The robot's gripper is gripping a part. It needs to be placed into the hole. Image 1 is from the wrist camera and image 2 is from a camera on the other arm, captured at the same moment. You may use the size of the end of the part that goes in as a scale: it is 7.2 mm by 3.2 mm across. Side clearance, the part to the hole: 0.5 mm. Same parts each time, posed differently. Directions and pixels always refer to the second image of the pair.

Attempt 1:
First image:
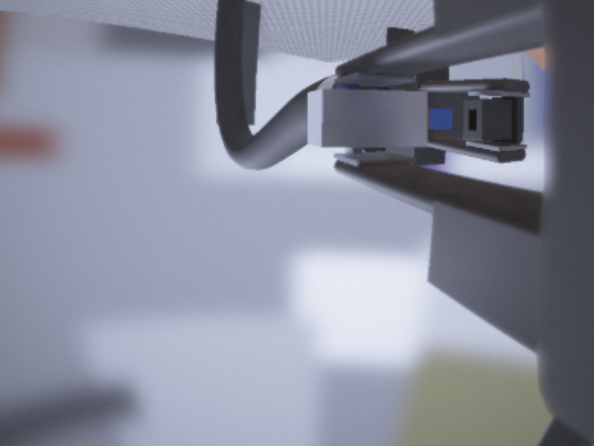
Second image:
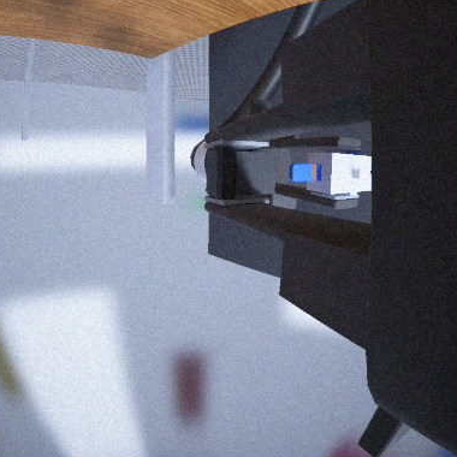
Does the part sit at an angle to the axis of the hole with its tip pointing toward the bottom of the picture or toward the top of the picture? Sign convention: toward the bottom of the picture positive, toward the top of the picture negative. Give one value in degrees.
0.0
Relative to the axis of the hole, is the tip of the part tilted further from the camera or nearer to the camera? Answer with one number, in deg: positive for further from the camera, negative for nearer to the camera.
0.0
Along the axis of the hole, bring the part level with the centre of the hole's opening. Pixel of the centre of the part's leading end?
(268, 172)
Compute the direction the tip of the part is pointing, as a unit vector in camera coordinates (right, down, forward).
[-0.96, 0.00, -0.27]

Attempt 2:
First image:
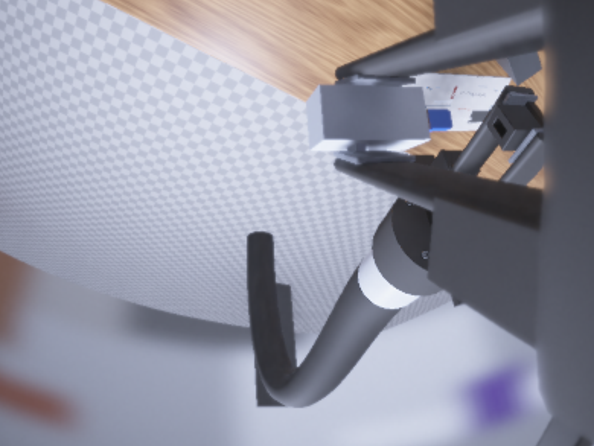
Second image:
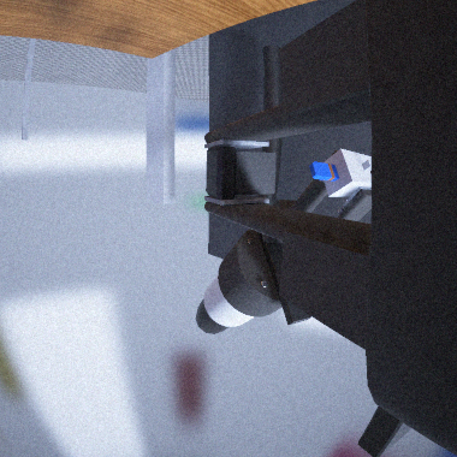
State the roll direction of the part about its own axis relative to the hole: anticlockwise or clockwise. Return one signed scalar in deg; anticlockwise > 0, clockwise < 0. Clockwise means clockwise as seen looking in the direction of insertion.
-32.2
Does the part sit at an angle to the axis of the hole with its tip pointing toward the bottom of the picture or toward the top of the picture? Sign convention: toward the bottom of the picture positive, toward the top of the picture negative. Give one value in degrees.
-4.8
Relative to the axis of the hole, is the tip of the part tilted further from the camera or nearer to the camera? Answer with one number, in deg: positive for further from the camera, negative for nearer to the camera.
-3.1
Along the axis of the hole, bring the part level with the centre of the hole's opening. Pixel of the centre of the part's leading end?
(265, 169)
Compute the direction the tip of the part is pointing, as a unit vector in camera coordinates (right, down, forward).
[-0.94, -0.08, -0.32]

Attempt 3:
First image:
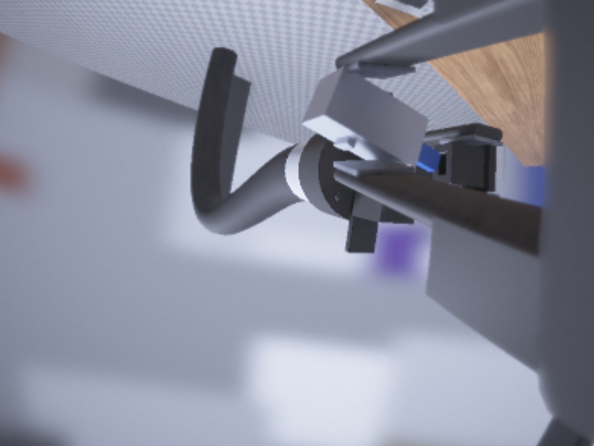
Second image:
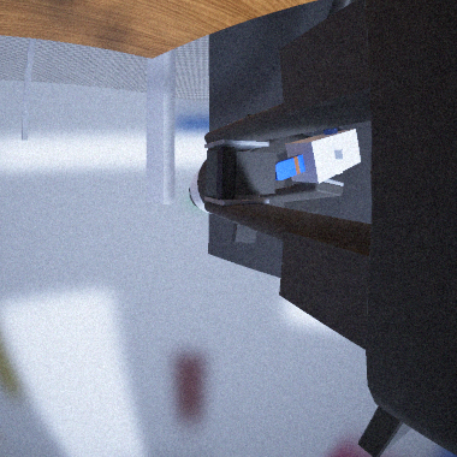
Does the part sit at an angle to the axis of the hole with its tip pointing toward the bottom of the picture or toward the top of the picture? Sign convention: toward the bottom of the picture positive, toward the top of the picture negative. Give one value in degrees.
15.6
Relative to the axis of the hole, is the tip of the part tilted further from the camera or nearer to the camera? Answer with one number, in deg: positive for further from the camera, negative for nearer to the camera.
-5.5
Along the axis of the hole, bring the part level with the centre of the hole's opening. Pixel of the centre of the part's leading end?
(268, 172)
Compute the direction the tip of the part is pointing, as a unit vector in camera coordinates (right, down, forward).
[-0.90, 0.27, -0.35]

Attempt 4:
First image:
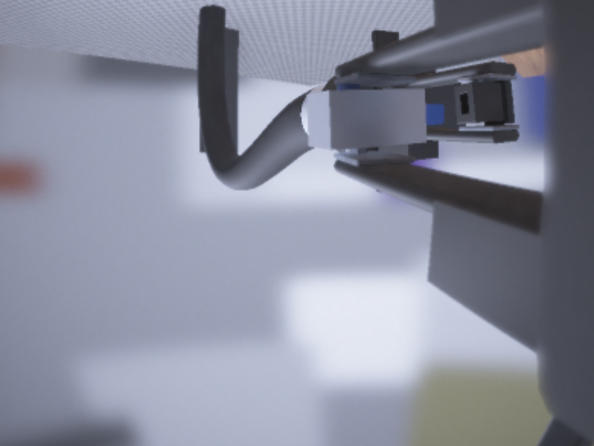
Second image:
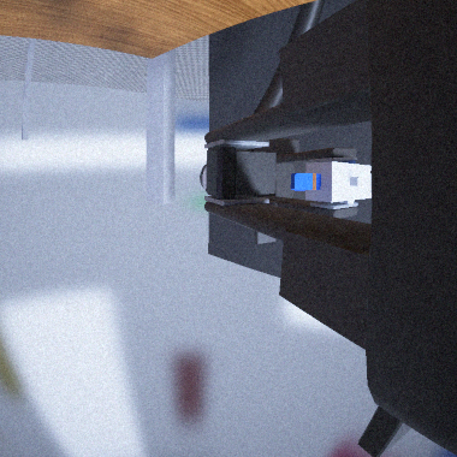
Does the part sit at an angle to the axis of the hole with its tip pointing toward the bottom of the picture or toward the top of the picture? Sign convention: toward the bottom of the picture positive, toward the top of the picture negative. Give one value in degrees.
-1.1
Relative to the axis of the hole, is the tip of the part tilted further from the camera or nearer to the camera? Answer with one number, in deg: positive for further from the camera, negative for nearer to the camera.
-5.2
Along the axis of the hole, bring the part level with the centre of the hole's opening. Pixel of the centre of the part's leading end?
(269, 182)
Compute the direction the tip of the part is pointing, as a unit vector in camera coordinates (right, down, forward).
[-0.93, -0.02, -0.35]

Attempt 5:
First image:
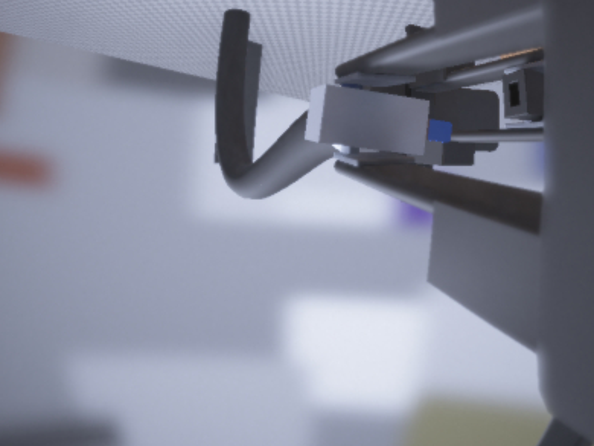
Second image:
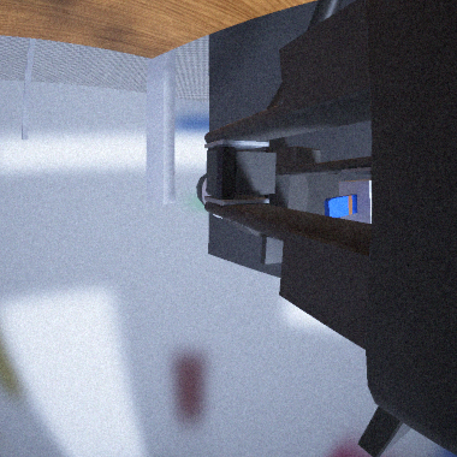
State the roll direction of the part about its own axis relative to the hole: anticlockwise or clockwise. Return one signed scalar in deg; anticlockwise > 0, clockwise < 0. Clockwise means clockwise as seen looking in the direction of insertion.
-6.9
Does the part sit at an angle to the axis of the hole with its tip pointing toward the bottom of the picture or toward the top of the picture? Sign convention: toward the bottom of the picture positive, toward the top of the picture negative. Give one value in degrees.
3.7
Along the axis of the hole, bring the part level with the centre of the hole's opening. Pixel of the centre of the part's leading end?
(298, 211)
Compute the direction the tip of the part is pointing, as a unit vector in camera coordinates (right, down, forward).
[-0.96, 0.06, -0.27]

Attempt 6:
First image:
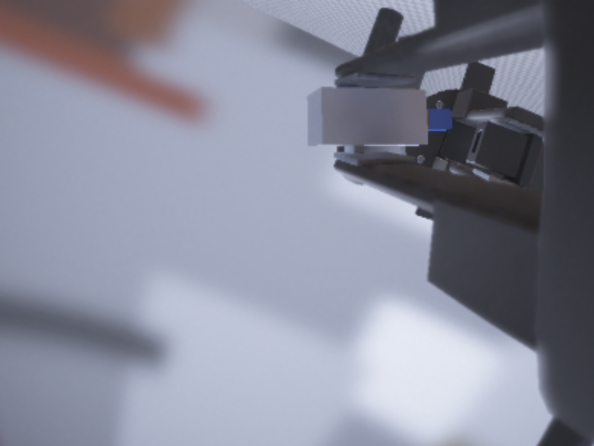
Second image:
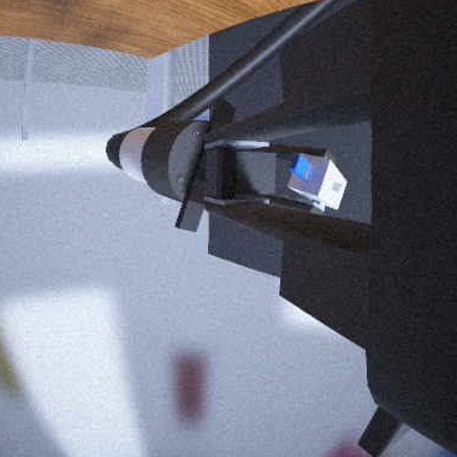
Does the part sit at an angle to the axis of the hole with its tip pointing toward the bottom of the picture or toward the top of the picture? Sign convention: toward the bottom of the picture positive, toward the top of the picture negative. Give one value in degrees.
-18.2
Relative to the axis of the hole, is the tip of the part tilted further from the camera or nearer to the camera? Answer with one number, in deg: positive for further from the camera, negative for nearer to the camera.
-27.0
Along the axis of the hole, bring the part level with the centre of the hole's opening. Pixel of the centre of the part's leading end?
(270, 161)
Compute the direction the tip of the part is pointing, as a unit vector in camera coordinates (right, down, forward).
[-0.70, -0.30, -0.65]
